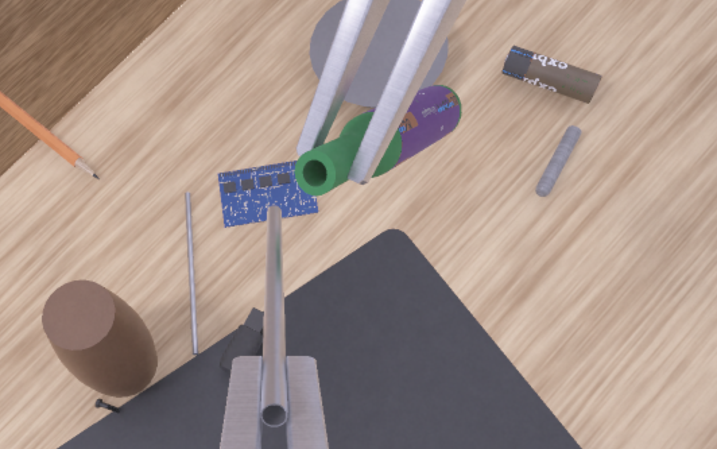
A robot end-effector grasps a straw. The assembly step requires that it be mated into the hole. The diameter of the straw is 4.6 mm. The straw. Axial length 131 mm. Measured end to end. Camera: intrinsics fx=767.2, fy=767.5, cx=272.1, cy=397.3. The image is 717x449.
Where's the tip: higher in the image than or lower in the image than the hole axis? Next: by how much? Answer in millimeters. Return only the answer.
lower, 4.8 mm
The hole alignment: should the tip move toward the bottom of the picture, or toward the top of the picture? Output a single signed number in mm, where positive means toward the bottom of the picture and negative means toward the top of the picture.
-4.8
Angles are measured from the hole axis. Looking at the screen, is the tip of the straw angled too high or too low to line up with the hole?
Too high
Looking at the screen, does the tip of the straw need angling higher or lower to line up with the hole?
Lower
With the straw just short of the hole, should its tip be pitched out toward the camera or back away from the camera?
Out toward the camera
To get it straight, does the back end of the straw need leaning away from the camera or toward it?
Away from the camera
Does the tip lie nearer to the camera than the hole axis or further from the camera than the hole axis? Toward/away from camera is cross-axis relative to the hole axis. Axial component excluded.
further
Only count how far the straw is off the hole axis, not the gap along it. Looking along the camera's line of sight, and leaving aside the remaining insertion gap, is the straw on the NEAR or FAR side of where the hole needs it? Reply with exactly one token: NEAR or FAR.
FAR
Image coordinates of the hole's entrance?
[314, 173]
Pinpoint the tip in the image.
[274, 212]
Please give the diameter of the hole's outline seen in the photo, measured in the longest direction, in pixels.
27 px
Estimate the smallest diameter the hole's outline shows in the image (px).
24 px
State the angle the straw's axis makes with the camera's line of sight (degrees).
15°
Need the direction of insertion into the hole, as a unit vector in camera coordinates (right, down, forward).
[0.45, -0.43, 0.78]
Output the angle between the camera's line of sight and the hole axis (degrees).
27°
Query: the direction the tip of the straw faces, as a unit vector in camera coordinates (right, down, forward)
[0.00, -0.48, 0.88]
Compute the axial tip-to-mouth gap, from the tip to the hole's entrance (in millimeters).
1.7 mm
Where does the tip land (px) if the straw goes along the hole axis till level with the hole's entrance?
[276, 211]
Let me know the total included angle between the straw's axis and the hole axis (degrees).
27°
